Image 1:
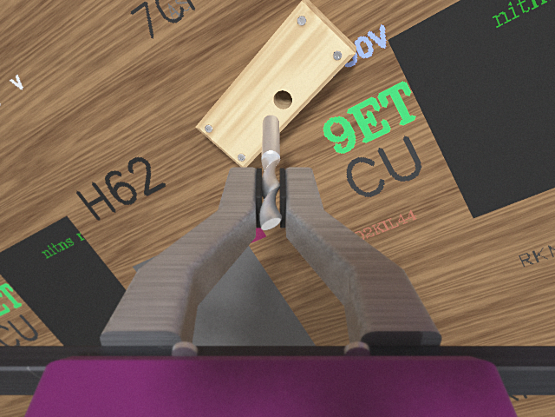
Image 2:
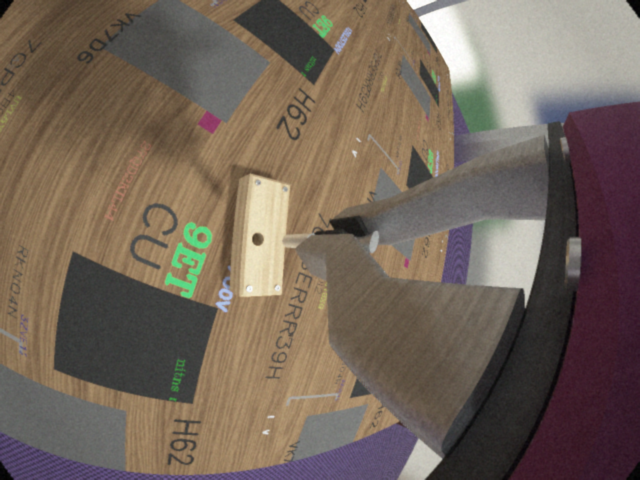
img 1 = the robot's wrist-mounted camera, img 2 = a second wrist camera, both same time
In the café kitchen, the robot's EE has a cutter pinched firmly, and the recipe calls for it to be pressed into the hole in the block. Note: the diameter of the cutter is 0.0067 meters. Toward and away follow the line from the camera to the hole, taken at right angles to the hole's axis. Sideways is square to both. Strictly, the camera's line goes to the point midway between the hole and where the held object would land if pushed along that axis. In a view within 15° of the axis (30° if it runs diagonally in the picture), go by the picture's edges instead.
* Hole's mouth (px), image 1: [282, 99]
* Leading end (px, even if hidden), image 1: [270, 121]
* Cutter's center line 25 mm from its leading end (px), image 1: [270, 153]
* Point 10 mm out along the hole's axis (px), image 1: [279, 106]
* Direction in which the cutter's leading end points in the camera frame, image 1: [0.00, -0.58, 0.82]
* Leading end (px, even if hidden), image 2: [287, 241]
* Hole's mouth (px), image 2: [257, 239]
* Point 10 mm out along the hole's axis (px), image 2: [265, 239]
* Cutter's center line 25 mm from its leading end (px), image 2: [309, 241]
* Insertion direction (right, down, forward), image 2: [-0.68, -0.02, 0.74]
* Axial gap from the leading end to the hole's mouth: 33.7 mm
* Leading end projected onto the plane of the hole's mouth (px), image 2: [257, 239]
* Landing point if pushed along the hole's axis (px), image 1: [283, 99]
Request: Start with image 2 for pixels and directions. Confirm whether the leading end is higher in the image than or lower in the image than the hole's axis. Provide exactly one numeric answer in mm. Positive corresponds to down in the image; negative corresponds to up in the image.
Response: 0.5
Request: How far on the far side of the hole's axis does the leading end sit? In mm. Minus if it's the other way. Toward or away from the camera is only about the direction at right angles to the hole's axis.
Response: -0.2
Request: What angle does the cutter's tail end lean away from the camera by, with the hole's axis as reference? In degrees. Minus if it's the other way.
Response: -13
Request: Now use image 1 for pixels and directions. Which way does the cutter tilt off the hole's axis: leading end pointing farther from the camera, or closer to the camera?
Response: Closer
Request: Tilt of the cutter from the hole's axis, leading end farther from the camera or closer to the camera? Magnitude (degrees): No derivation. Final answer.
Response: 3 degrees closer
